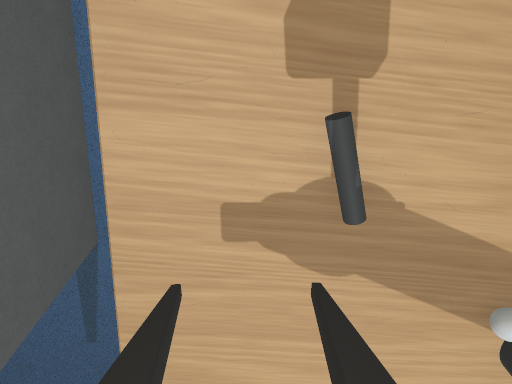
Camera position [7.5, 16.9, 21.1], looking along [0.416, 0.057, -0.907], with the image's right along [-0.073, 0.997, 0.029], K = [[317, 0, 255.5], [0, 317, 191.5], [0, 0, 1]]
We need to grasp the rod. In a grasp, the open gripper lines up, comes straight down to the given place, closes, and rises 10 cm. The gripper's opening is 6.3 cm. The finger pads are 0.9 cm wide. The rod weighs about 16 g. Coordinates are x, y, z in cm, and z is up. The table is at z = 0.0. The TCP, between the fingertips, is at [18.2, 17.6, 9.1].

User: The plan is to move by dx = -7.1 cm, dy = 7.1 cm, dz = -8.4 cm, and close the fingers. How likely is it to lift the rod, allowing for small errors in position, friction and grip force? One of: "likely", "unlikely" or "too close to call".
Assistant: too close to call
